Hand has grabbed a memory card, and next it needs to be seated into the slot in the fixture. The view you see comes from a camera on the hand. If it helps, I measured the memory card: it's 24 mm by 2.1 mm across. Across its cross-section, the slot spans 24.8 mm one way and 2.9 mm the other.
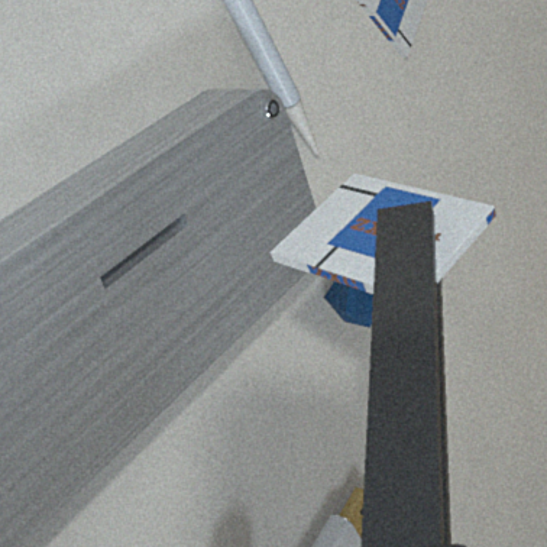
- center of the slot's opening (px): (146,249)
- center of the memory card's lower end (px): (314,215)
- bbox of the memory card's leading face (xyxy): [269, 173, 356, 261]
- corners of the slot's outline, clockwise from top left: (99,277), (184,213), (188,224), (105,289)
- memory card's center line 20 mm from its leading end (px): (399,239)
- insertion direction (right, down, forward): [-0.84, -0.08, 0.53]
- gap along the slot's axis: 41 mm
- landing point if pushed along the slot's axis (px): (156,201)
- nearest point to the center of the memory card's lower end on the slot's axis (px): (304,270)

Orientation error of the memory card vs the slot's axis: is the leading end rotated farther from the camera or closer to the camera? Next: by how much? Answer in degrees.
4° farther

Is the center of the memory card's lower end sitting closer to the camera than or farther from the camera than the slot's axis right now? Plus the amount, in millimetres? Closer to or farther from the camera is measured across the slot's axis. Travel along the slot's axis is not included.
1 mm farther

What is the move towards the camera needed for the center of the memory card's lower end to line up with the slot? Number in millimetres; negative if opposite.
+1

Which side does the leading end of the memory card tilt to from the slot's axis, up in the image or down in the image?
up

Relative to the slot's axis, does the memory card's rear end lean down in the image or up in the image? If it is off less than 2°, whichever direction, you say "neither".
down

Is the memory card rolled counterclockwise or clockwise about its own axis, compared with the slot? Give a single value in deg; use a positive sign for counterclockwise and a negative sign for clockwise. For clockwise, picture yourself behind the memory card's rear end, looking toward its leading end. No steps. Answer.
+8

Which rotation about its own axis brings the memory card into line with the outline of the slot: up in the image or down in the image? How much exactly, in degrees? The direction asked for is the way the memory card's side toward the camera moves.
8° up
